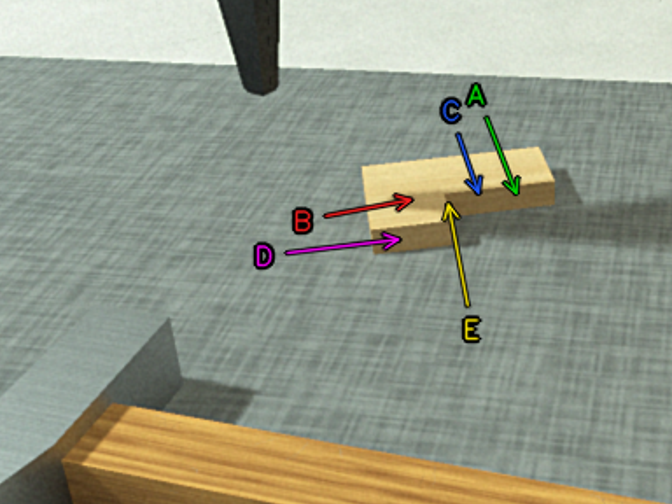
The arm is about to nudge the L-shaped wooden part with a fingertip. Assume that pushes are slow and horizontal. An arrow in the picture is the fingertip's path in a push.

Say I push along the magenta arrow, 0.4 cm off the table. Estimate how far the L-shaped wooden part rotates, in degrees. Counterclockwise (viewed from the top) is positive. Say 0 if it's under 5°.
14
